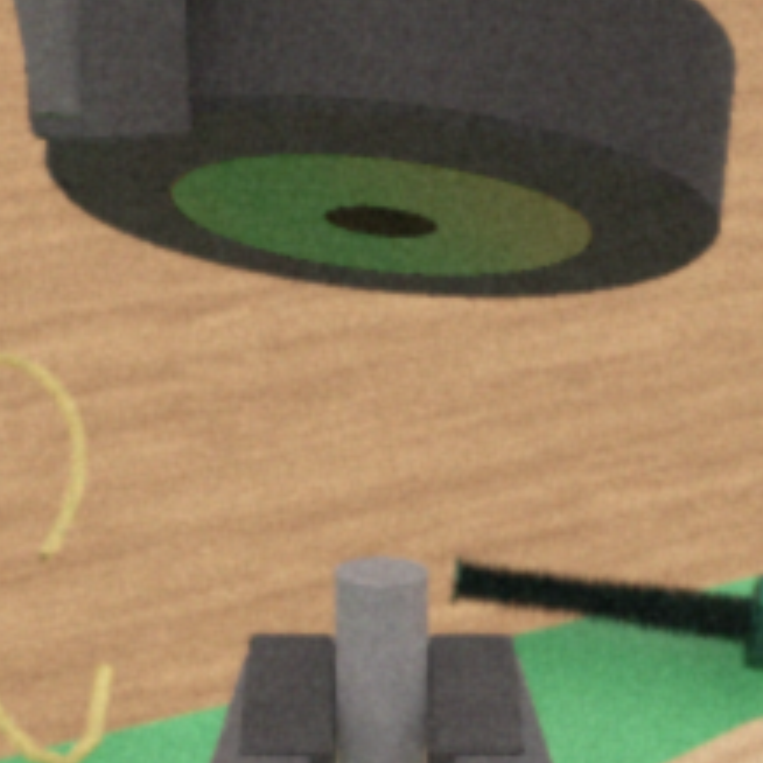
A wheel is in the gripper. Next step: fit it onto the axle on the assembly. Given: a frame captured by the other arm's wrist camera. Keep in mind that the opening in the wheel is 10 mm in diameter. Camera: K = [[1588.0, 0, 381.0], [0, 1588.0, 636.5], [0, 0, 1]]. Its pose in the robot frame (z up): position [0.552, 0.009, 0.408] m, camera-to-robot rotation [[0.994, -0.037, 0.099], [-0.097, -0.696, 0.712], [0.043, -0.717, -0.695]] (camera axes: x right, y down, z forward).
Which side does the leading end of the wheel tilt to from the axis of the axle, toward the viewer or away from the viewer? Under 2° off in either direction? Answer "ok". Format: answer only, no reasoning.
Toward

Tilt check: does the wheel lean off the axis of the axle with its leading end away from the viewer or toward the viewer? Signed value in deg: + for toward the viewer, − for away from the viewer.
21

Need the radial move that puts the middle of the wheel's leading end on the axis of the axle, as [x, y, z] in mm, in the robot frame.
[1.1, 9.8, -4.3]

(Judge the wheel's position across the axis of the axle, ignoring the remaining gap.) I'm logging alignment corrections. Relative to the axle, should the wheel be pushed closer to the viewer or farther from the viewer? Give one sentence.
It should be pushed farther from the viewer.

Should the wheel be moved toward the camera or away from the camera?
away from the camera

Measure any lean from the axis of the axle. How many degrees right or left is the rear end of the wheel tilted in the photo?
6° right.

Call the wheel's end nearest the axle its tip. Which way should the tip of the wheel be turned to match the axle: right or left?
Right

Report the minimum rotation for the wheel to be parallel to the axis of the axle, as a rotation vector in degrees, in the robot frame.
[20, -7, 3]

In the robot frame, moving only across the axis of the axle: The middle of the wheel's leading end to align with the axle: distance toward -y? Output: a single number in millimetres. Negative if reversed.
-10

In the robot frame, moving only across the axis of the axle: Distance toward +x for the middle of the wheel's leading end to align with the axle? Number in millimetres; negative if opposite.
1

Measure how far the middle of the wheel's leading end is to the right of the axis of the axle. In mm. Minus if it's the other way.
0

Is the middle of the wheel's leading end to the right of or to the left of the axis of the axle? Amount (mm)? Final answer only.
0 mm

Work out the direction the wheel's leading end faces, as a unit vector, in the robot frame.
[-0.13, -0.68, -0.72]
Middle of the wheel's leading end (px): (381, 222)
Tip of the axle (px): (381, 571)
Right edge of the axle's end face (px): (428, 571)
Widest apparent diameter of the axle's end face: 94 px
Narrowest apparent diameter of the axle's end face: 29 px
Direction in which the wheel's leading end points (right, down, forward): [-0.10, 1.00, 0.00]

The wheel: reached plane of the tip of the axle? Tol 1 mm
No
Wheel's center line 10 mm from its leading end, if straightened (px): (381, 100)
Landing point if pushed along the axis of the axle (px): (381, 607)
